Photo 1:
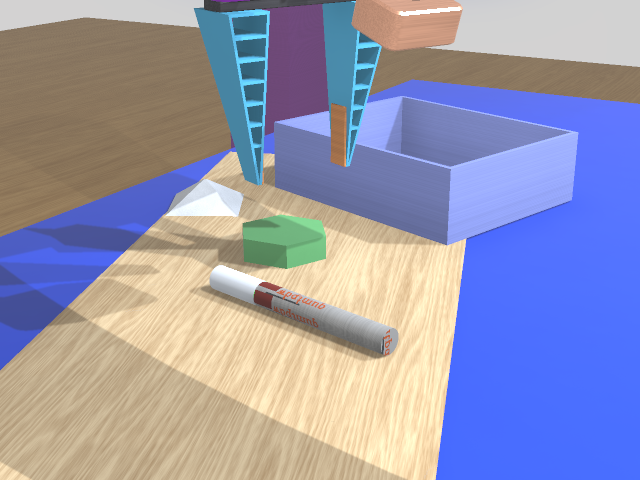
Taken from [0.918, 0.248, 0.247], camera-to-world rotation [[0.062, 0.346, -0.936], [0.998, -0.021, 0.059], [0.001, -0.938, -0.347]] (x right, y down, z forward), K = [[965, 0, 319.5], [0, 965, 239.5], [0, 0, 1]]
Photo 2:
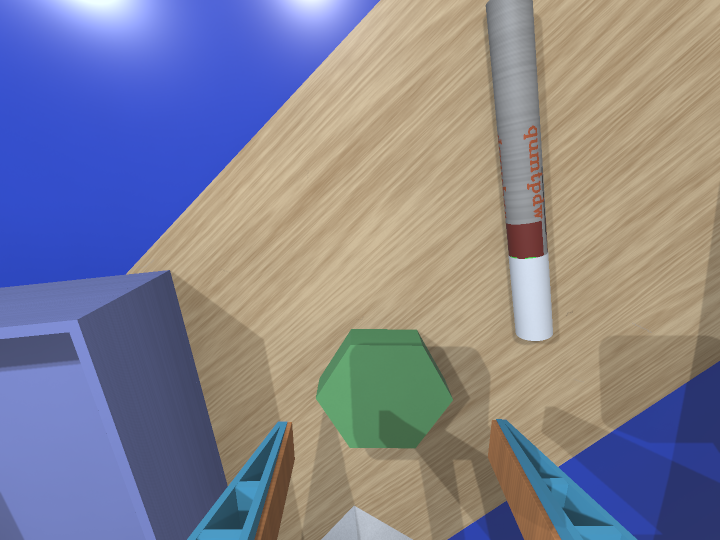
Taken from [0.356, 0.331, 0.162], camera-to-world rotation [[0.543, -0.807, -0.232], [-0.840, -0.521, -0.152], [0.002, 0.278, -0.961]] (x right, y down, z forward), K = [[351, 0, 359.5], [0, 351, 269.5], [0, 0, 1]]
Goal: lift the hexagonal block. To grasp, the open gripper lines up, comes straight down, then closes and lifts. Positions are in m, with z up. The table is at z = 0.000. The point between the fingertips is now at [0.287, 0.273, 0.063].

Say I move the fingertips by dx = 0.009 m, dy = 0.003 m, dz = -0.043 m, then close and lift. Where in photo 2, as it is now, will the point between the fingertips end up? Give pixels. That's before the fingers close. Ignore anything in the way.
[388, 351]

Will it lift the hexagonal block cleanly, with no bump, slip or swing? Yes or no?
No
